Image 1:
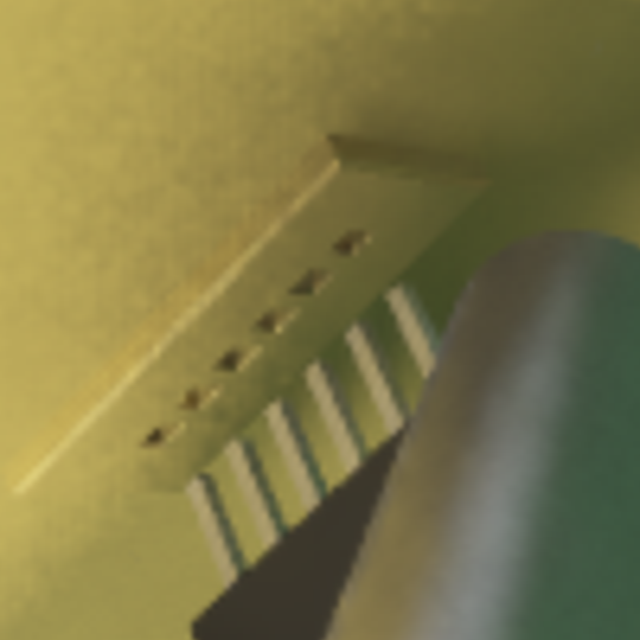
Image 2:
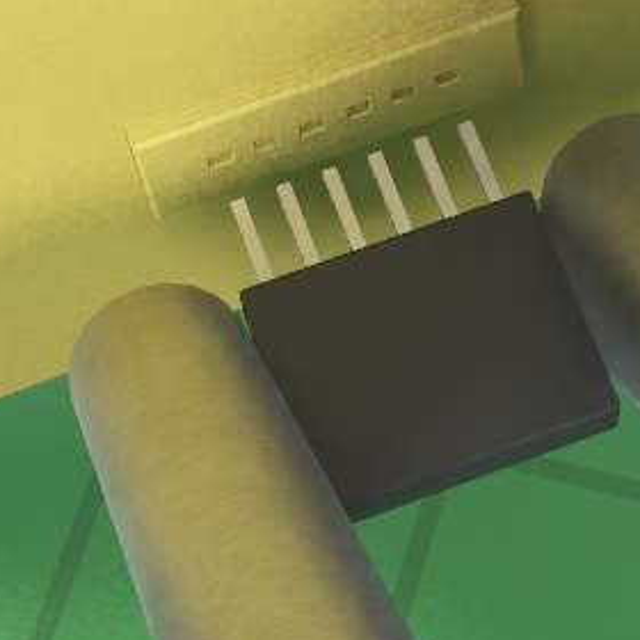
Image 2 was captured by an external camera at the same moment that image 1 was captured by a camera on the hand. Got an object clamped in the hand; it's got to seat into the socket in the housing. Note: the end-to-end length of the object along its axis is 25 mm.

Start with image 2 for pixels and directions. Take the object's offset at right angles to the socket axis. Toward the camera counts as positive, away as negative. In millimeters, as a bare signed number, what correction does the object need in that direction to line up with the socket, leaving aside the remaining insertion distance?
1.8
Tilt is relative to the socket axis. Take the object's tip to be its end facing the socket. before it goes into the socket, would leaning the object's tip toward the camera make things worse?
yes
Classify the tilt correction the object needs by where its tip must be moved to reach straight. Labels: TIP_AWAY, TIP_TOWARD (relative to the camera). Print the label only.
TIP_AWAY
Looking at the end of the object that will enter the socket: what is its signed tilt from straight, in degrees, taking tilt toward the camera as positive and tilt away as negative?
3°
